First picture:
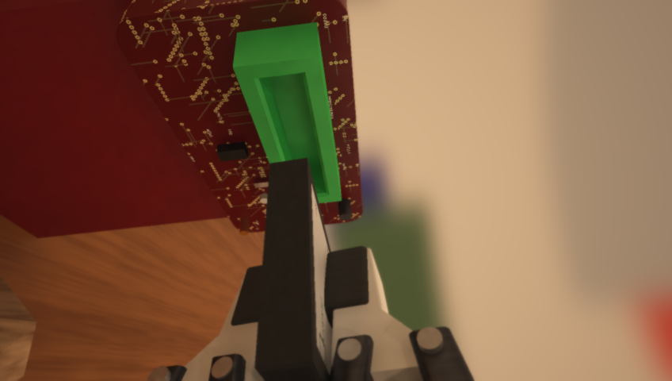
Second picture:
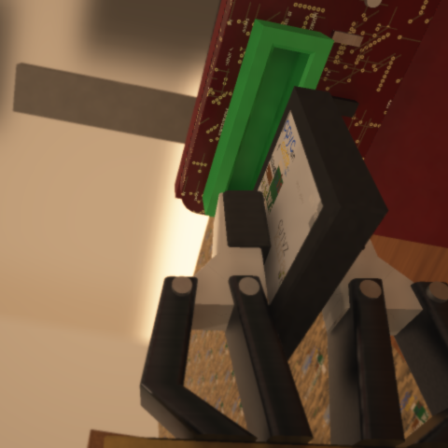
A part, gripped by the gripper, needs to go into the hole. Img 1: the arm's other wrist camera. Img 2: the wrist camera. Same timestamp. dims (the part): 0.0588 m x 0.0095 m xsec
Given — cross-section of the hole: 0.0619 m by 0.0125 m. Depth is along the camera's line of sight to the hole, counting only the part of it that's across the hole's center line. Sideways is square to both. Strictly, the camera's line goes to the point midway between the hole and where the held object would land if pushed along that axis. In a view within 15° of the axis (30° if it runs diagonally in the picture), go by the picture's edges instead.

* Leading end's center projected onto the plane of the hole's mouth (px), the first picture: (307, 146)
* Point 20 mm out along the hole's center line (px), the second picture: (274, 159)
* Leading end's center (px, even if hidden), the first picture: (310, 231)
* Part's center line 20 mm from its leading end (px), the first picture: (311, 290)
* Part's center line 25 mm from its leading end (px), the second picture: (286, 231)
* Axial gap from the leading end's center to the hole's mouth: 34 mm
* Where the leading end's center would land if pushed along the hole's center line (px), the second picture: (254, 137)
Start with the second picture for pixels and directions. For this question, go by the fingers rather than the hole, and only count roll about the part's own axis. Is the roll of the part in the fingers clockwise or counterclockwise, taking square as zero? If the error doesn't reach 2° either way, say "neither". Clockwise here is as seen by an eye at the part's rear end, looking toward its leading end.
Clockwise
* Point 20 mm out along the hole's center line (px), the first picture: (299, 195)
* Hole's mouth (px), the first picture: (298, 148)
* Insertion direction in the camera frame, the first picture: [-0.07, -0.82, 0.56]
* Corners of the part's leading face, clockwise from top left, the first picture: (273, 163), (305, 158), (336, 279), (313, 282)
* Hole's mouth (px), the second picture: (262, 137)
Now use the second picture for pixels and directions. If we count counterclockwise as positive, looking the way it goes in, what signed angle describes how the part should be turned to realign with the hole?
-2°
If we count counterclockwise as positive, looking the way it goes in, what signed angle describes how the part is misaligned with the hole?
2°
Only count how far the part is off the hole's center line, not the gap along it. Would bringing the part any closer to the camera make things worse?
Yes
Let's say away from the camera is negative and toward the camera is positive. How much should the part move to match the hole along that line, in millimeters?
-2 mm
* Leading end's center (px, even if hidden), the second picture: (273, 177)
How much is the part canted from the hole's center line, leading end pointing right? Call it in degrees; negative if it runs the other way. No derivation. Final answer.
+7
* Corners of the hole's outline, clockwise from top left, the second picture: (274, 47), (311, 55), (252, 211), (222, 206)
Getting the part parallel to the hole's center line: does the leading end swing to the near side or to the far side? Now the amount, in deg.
7° to the far side
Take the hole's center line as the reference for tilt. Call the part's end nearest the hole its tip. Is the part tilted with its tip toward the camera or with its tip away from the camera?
It's tilted 7° with its tip toward the camera.
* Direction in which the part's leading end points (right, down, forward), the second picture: [0.09, -0.66, 0.75]
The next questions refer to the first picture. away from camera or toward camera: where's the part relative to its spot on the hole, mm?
toward camera, 1 mm
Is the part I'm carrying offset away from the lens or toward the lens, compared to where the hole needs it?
It's offset toward the lens.
